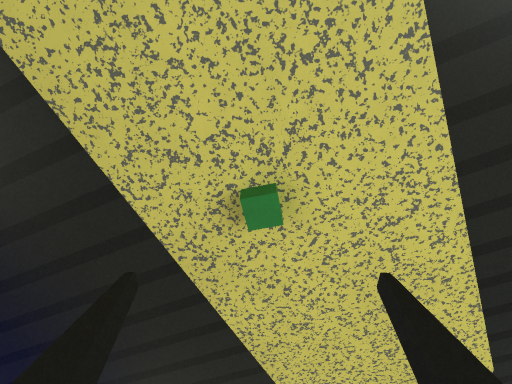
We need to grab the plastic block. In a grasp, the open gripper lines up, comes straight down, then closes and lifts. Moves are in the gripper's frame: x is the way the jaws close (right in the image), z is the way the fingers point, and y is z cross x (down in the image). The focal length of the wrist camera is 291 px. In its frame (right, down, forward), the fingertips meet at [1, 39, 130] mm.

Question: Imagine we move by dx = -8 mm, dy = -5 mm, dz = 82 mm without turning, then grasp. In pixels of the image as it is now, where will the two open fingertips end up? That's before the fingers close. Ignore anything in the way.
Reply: [167, 186] and [324, 186]

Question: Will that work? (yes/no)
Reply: no

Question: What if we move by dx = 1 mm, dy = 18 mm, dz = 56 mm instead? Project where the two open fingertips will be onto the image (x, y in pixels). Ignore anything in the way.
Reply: [175, 234] and [342, 235]

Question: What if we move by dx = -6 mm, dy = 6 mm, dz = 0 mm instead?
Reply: [127, 289] and [363, 289]
